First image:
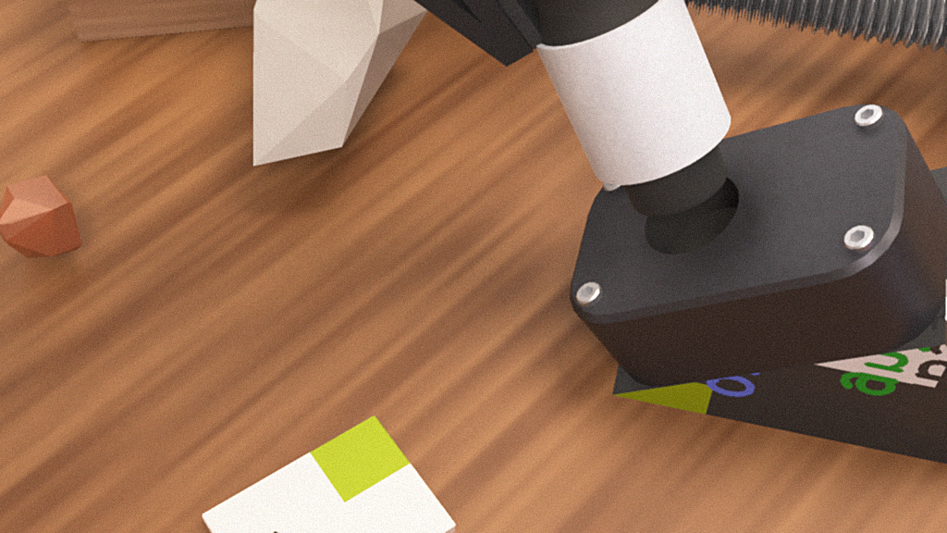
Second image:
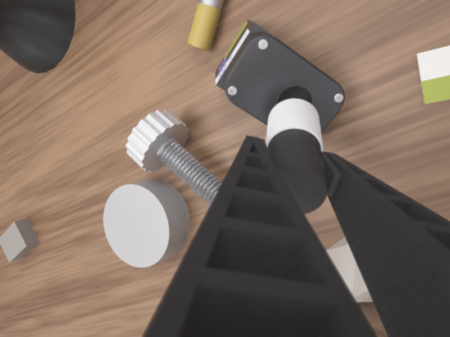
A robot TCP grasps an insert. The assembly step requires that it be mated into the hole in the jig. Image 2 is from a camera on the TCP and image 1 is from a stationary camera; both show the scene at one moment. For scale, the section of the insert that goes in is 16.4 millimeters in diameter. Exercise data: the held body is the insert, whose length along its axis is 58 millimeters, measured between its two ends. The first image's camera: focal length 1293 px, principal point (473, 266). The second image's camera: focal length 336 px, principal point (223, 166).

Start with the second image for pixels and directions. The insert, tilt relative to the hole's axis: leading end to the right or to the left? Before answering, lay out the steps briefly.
Leading end at (293, 112)
50 mm back along its center line: (294, 178)
If it were straight, that would be at (324, 155)
The difference has a component of 25.7 px to the left
At about 2.79 px/mm, that's 25.7 / 2.79 = 9.2 mm
Its back end leans asin(9.2 / 50) = 11° that way, so its leading end points to the right
Answer: Right

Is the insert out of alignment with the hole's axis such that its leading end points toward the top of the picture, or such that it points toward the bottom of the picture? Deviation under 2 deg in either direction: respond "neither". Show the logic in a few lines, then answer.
Leading end at (293, 112)
50 mm back along its center line: (294, 178)
If it were straight, that would be at (324, 155)
The difference has a component of 24.7 px toward the bottom of the picture
At about 2.54 px/mm, that's 24.7 / 2.54 = 9.7 mm
Its back end leans asin(9.7 / 50) = 11° that way, so its leading end points toward the top of the picture
Answer: Up

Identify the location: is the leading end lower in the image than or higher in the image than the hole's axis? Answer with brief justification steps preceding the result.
Leading end at (293, 112), hole at (294, 103)
Gap along the axis ≈ 2.2 mm
Pushed straight in, it lands at (292, 111)
Its miss has a component of 7.9 px toward the bottom of the picture
Scale that way ≈ 2.02 px/mm
Offset = 7.9 / 2.02 = 3.9 mm
Answer: Lower
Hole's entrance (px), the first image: (691, 213)
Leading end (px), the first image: (680, 188)
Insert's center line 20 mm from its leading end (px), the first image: (634, 82)
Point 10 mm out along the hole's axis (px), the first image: (662, 172)
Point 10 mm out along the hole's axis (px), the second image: (299, 109)
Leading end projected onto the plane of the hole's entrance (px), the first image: (687, 197)
